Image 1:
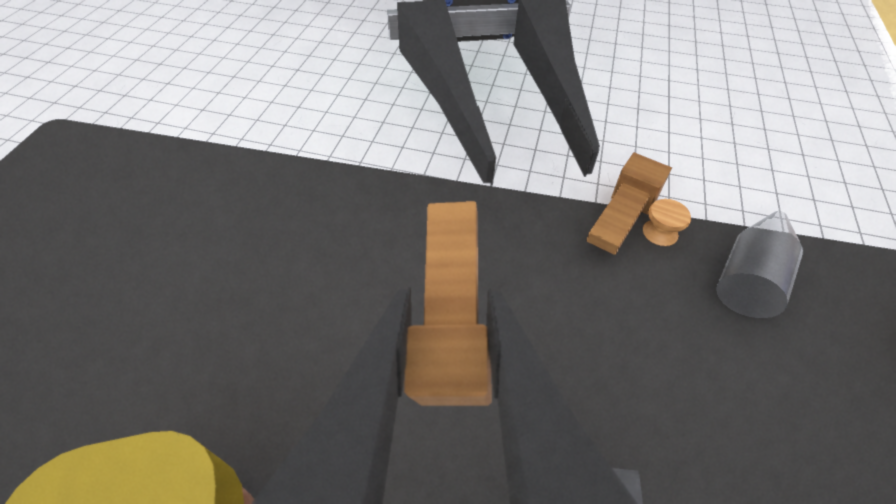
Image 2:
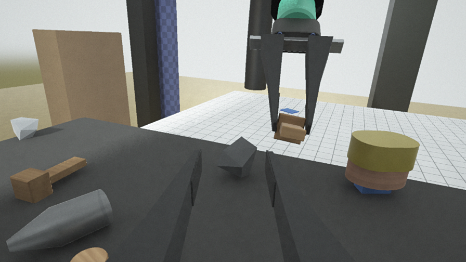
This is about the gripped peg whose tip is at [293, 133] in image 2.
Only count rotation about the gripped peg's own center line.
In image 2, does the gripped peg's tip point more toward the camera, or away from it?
toward

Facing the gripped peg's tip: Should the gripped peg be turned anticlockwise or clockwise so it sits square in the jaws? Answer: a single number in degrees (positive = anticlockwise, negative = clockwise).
7.3

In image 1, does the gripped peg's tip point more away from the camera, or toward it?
away
